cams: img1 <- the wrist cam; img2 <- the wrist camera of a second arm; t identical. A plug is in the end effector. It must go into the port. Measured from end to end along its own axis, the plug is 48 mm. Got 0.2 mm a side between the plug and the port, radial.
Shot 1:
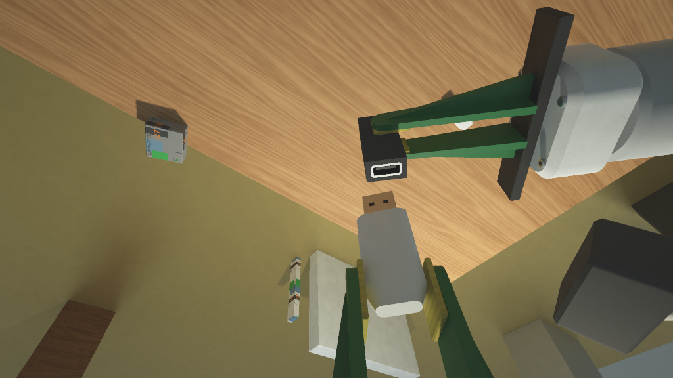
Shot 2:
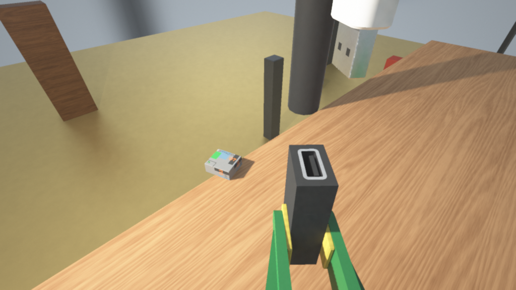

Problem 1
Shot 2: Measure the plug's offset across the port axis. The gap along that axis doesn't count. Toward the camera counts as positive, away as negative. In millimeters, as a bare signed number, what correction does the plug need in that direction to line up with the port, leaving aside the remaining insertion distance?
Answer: 9
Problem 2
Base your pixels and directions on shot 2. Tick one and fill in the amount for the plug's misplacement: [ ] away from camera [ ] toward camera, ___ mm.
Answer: Away from camera, 9 mm
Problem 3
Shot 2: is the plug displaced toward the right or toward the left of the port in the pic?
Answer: toward the right
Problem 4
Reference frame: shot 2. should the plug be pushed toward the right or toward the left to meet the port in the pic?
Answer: toward the left
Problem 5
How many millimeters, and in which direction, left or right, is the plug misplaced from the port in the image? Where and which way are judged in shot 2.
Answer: 5 mm, right
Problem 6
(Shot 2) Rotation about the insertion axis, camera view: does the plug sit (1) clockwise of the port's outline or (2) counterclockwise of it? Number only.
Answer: 2
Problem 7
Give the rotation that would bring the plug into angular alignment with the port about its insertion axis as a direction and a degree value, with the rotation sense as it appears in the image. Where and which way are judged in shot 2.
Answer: clockwise 6 deg
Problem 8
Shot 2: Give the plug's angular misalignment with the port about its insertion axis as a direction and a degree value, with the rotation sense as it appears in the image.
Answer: anticlockwise 6 deg
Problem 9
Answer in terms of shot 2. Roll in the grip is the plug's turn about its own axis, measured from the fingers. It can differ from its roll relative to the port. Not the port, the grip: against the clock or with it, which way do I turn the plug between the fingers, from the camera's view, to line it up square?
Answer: with
